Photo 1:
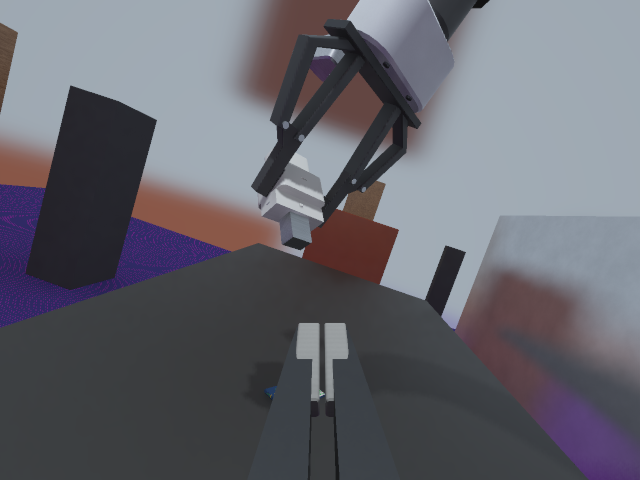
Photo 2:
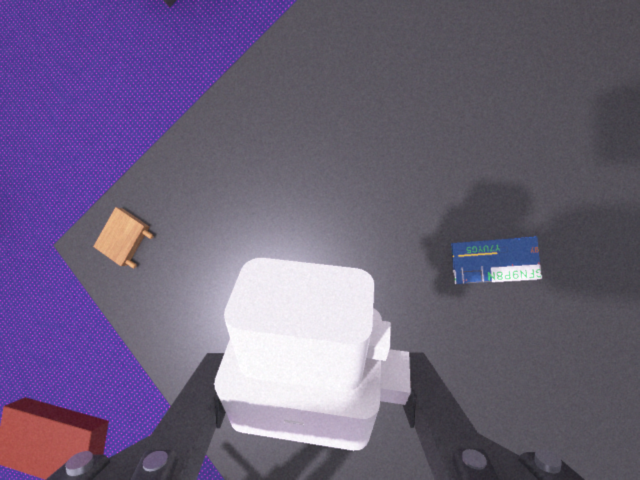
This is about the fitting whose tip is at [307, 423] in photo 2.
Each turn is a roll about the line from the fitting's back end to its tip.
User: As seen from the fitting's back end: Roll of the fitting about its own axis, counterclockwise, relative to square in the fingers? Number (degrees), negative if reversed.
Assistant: -9
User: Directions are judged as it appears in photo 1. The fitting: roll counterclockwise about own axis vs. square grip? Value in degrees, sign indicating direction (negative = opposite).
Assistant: +9
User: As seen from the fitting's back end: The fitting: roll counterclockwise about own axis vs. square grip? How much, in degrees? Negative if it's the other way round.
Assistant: -9
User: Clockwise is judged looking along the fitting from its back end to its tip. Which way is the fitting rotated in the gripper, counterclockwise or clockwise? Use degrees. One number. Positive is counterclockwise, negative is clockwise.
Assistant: -9
